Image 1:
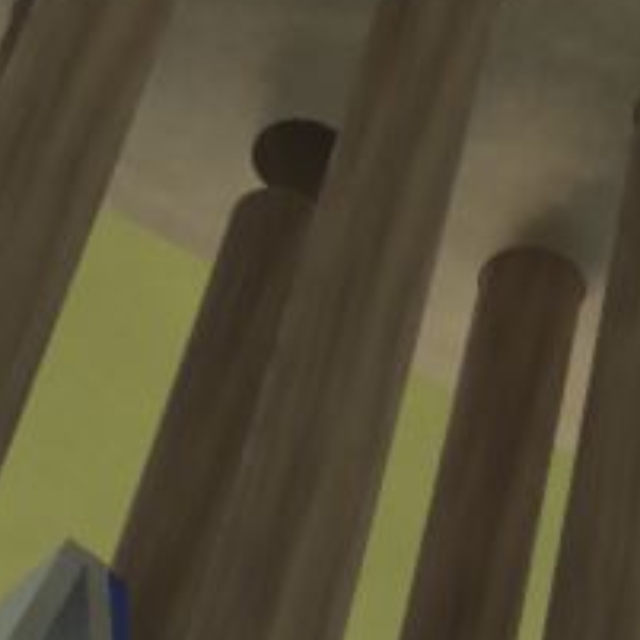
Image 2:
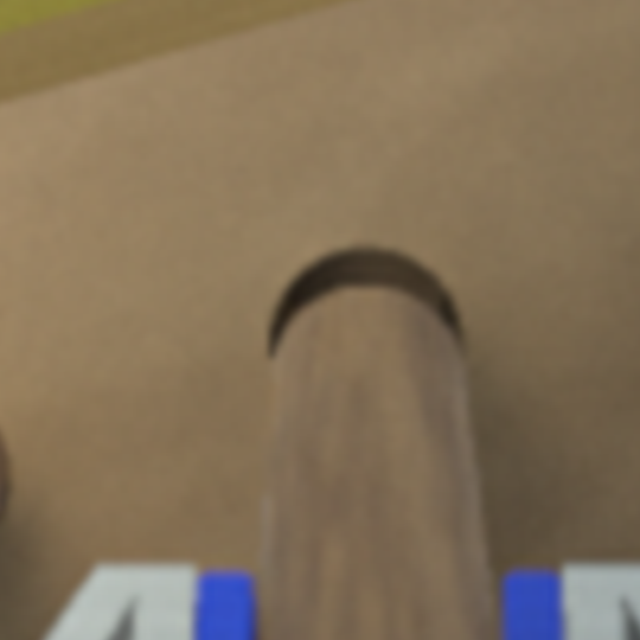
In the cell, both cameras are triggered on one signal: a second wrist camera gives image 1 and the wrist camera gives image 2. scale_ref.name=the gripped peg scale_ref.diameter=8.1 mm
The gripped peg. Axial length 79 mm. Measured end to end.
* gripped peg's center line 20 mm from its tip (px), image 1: (218, 426)
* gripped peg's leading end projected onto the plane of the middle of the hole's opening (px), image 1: (302, 163)
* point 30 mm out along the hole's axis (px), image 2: (366, 547)
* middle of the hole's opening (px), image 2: (366, 342)
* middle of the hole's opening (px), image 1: (305, 162)
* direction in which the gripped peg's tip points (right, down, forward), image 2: [-0.01, -0.32, 0.95]
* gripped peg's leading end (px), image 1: (282, 228)
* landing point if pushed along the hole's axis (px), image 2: (367, 337)
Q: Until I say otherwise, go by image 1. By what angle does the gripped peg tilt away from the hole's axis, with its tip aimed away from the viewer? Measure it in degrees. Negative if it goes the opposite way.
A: 0
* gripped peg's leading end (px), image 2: (367, 380)
